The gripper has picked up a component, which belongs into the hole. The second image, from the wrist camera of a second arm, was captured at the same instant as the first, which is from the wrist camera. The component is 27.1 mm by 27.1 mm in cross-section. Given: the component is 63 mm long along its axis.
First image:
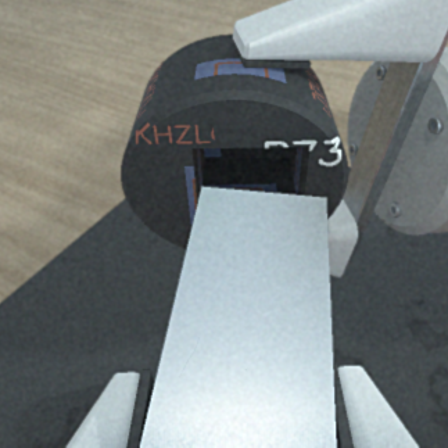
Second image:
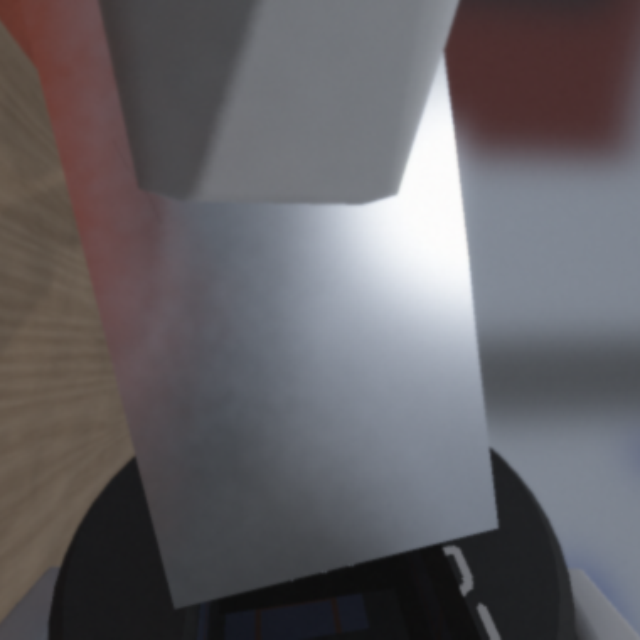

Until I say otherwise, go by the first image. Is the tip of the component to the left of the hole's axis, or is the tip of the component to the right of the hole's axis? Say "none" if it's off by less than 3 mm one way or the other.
none
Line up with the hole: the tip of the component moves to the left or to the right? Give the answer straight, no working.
left
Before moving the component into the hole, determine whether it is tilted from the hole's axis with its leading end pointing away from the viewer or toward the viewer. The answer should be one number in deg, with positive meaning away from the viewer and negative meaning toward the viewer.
-7
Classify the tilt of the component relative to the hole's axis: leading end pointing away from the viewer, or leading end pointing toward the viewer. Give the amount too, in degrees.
toward, 7°
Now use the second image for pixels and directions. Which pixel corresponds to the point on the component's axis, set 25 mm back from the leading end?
(280,245)
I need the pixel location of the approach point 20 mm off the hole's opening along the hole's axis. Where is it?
(312,396)
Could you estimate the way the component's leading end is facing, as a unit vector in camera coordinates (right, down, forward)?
[0.16, 0.97, 0.17]
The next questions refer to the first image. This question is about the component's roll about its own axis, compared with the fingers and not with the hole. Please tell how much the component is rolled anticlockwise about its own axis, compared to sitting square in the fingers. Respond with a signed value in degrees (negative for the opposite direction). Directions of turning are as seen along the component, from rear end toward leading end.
1
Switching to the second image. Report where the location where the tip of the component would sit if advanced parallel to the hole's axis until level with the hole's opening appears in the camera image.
(323,556)
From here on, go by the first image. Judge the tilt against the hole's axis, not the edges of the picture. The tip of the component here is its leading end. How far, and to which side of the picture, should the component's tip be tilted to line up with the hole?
8° to the left
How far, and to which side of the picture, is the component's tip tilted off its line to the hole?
8° to the right
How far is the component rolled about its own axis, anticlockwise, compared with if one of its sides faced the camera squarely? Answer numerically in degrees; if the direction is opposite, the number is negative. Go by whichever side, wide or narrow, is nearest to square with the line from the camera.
2
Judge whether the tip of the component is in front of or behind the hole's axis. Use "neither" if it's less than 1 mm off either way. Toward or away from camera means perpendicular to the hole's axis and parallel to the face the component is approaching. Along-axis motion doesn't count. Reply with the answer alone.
neither
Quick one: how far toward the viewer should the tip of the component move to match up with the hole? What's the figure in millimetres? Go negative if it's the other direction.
0
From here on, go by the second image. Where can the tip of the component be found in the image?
(321,468)
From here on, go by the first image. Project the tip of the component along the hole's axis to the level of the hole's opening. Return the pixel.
(259,188)
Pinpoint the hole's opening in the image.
(250,190)
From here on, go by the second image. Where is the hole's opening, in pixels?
(316,540)
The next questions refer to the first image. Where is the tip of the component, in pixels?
(261,226)
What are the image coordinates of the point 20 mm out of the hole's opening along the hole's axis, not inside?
(253,254)
